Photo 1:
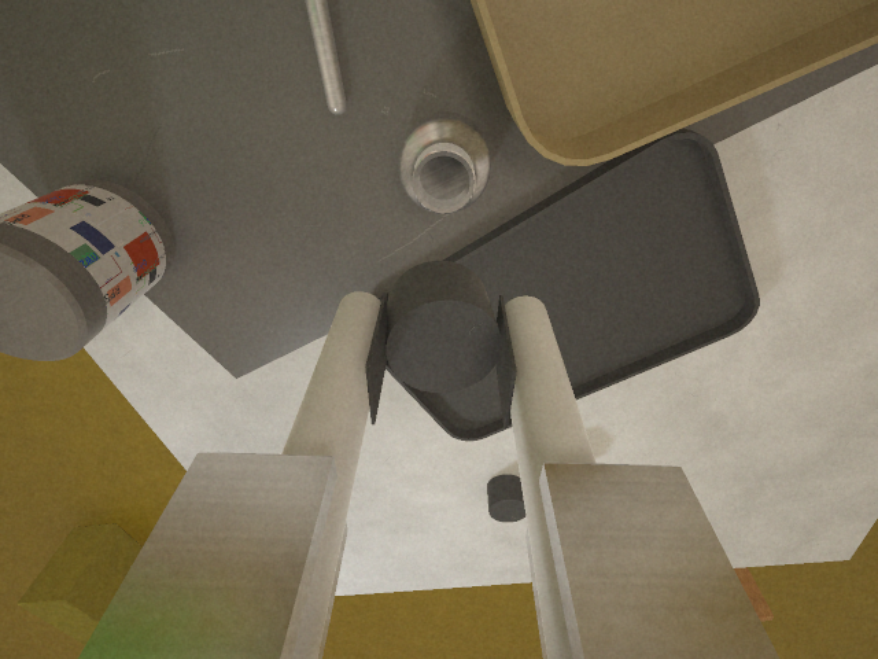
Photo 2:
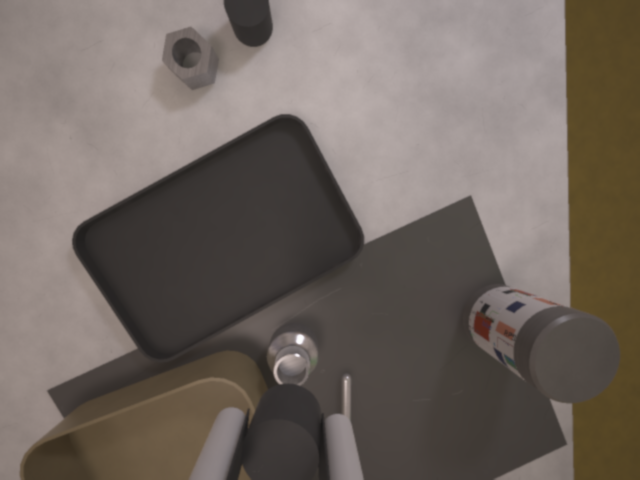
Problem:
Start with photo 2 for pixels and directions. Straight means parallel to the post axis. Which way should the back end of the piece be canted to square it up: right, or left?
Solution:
It should be canted right.
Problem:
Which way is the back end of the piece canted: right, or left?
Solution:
It's canted left.
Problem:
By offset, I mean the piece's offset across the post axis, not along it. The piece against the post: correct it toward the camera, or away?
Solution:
away
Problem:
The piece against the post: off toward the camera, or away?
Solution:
toward the camera
